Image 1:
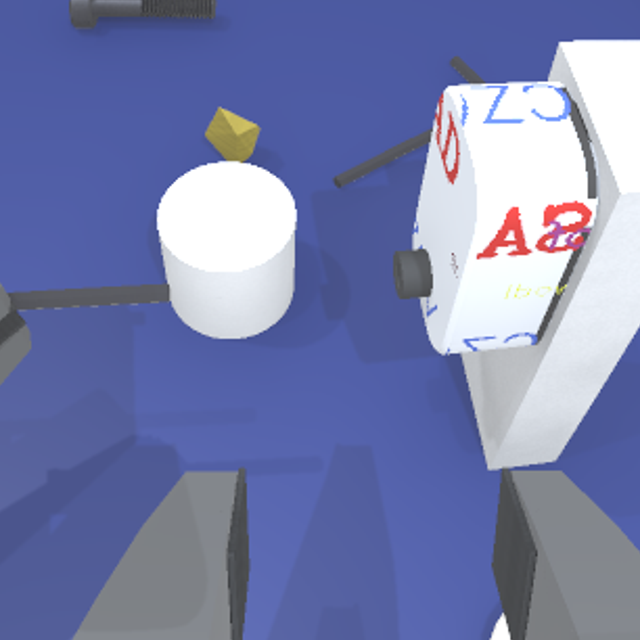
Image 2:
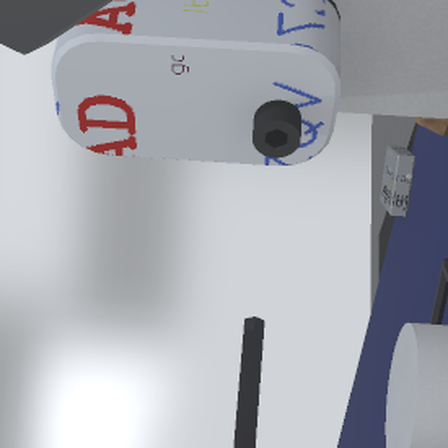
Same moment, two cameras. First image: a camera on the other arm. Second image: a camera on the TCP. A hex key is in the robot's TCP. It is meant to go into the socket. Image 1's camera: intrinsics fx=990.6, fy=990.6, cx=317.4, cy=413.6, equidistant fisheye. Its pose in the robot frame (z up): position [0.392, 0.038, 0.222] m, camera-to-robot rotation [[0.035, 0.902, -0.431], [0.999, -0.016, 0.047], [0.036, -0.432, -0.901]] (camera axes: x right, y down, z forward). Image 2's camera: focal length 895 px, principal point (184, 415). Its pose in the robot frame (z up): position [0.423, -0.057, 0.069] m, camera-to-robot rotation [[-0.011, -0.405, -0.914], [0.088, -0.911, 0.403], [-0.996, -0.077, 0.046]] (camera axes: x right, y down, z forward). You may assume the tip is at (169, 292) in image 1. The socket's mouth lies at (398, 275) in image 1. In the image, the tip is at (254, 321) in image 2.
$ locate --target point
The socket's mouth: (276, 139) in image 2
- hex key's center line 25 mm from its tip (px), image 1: (39, 299)
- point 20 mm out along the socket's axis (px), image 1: (295, 285)
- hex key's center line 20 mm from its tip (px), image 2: (245, 427)
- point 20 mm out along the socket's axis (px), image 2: (272, 216)
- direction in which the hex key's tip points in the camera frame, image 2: [0.10, -0.89, 0.44]
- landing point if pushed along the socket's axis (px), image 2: (265, 139)
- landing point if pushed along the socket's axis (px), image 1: (399, 268)
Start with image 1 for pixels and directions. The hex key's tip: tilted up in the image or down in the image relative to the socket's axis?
down
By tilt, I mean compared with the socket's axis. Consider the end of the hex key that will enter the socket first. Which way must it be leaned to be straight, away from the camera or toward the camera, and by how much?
Away from the camera, 1.6°
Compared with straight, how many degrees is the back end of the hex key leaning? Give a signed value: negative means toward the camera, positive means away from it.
+1.6°
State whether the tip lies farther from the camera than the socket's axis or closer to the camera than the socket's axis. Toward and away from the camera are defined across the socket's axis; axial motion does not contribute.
closer
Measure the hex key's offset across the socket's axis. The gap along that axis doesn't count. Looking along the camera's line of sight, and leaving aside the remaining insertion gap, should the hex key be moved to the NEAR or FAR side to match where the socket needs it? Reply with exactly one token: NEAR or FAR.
FAR
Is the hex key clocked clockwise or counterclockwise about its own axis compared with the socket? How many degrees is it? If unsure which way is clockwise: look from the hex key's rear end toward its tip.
clockwise, 0.1°
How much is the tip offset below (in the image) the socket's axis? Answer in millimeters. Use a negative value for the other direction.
-1.3
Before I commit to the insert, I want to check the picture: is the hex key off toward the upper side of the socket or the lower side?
It's off toward the upper side in the picture.
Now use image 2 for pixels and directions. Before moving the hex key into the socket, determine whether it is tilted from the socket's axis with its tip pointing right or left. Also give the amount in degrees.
right, 0.9°
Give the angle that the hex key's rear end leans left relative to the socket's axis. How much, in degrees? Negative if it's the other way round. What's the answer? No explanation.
0.9
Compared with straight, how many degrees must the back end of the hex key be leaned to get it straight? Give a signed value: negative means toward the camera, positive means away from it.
-4.0°
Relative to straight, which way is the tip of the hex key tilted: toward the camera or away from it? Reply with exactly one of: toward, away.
toward
